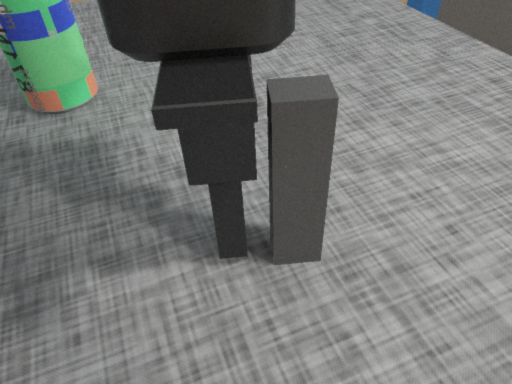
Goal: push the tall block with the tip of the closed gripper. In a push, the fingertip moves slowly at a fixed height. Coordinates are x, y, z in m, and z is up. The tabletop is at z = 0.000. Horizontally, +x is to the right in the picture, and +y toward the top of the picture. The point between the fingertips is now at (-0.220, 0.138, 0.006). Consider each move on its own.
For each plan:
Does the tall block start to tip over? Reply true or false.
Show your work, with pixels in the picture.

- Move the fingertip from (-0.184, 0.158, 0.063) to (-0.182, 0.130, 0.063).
Center of mass: (297, 183)
Path: (305, 112) to (318, 151)
The push is 0.063 m up, and the edge of the base is 0.010 m past the center of mass.
Tipping takes table friction over about 0.2, and most tables have more.
Answer: true

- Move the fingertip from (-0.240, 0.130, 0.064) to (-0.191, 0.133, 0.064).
Center of mass: (297, 183)
Path: (168, 153) to (293, 144)
The push is 0.064 m up, and the edge of the base is 0.011 m past the center of mass.
Tipping takes table friction over about 0.2, and most tables have more.
Answer: true
